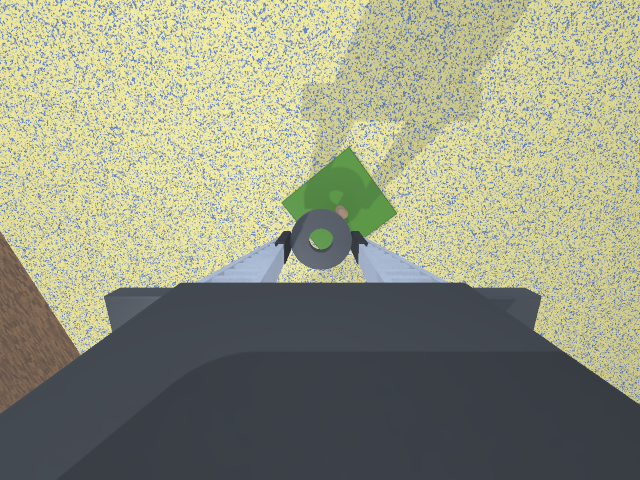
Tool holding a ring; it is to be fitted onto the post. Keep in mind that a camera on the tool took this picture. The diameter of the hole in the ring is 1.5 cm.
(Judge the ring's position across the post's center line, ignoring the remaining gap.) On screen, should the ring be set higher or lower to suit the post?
higher

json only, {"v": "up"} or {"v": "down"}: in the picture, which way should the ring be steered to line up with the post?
{"v": "up"}

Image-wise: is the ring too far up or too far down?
Too far down

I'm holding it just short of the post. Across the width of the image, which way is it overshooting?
To the left.

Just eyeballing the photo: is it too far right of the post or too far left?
It's too far left.
